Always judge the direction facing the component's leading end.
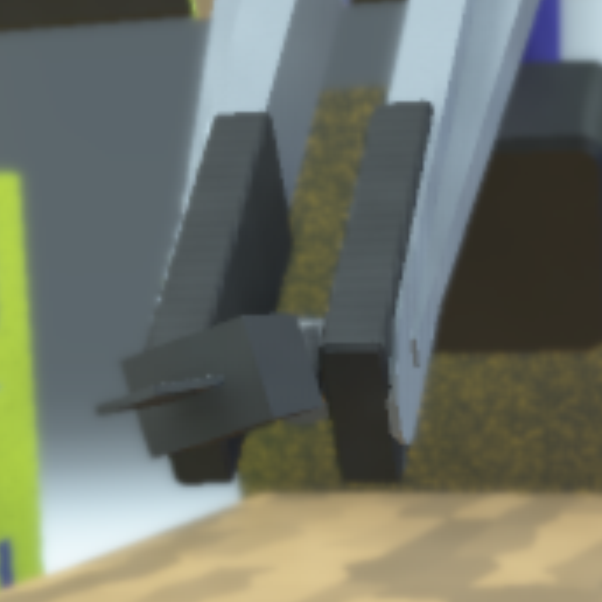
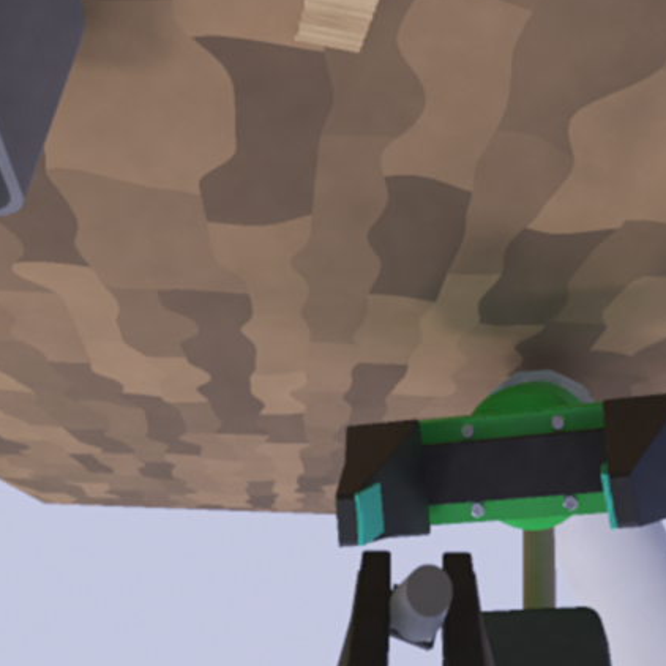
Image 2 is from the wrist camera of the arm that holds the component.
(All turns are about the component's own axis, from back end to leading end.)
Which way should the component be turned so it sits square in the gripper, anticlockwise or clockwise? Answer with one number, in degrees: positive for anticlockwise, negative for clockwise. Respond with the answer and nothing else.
-17
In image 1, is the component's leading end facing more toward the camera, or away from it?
toward
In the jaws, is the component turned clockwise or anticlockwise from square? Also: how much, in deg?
anticlockwise, 17°
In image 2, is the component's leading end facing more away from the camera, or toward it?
away
